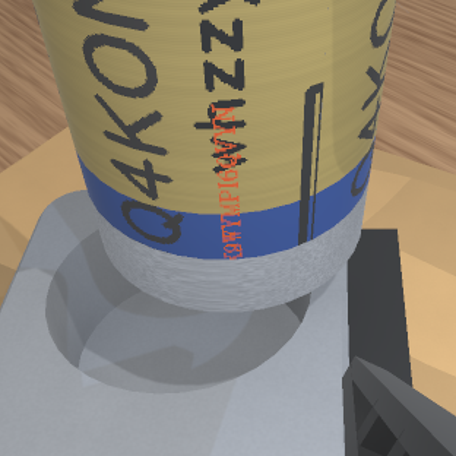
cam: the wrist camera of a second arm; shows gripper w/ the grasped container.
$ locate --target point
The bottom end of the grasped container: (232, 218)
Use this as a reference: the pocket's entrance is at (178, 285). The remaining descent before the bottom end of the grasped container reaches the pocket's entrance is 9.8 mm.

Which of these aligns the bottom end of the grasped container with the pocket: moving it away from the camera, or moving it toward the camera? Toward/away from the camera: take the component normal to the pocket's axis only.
toward

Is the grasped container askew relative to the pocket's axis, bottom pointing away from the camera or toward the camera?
away

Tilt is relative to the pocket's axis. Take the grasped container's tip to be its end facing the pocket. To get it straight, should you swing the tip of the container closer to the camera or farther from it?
closer

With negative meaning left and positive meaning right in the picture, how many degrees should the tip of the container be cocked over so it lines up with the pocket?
2°

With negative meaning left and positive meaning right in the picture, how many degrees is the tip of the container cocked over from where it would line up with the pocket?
-2°

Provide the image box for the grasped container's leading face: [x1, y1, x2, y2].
[112, 144, 351, 310]

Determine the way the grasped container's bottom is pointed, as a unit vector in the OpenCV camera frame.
[0.01, 0.59, 0.81]

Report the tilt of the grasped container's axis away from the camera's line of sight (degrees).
48

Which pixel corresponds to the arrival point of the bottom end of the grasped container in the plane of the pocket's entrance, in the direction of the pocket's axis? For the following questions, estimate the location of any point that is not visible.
(235, 252)
